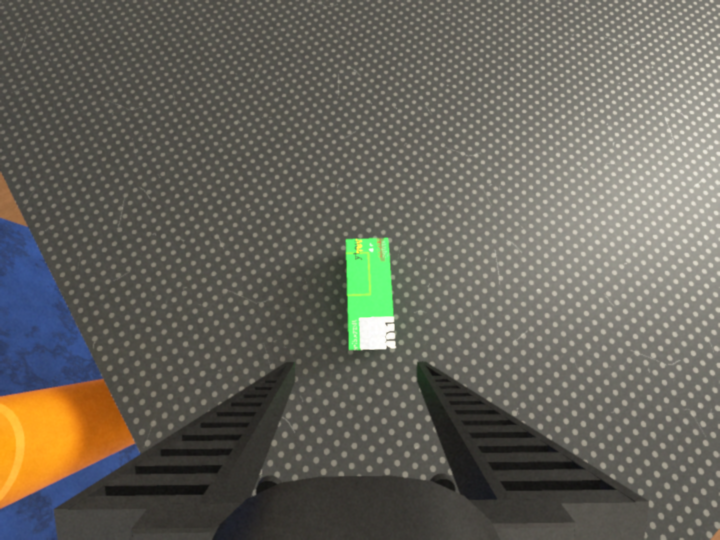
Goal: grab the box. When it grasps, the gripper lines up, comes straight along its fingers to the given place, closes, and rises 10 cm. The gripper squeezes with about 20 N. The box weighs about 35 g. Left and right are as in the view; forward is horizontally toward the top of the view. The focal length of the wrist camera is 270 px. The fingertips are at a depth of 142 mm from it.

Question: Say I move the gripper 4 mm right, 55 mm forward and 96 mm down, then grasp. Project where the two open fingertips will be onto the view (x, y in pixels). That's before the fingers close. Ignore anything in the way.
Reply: (325, 294) and (395, 294)

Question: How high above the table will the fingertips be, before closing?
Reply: 19 mm

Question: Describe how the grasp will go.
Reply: It's held firmly, and lifts cleanly.

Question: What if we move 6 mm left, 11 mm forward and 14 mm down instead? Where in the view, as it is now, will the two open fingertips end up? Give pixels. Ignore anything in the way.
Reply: (290, 347) and (399, 347)

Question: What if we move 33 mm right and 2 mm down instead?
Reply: (358, 370) and (477, 370)

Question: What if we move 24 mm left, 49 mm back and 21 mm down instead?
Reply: (255, 459) and (370, 458)

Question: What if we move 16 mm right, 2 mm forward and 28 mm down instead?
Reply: (330, 362) and (431, 361)

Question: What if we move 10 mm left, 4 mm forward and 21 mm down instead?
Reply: (286, 360) and (392, 359)

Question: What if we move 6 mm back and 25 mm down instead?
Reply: (303, 376) and (408, 375)

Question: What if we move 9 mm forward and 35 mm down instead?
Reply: (307, 350) and (404, 349)

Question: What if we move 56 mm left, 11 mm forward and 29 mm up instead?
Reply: (149, 353) and (299, 353)
